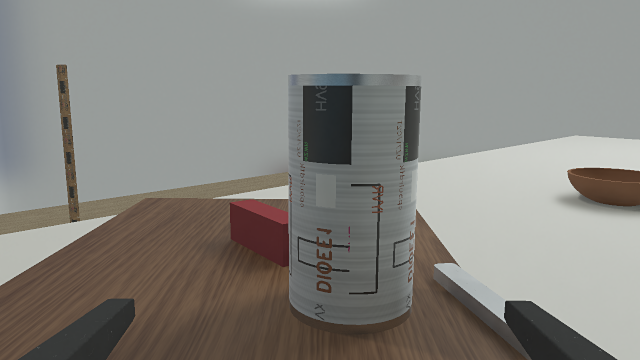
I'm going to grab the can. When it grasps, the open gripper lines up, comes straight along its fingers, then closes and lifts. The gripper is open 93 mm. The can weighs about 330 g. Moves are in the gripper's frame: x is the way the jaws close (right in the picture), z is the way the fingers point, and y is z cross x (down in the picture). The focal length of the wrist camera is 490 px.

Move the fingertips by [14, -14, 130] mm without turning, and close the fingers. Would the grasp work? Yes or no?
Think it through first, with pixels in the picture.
Open fingertips: [254, 169] and [438, 170]
Their height above the table: 75 mm
Way in: clear.
The fingers overlap it by 28 mm from their tips.
Width at the pads: 64 mm
Once gripped, the pads press on it about 10° from head-on.
Weight: about 330 g
Center of mass: [352, 195]
The pads can hold that.
Answer: Yes

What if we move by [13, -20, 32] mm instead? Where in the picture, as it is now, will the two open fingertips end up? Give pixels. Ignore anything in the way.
[210, 202] and [512, 204]

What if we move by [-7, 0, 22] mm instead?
[140, 274] and [454, 275]

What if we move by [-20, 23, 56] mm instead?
[139, 299] and [389, 300]

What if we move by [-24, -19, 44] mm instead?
[109, 195] and [388, 196]
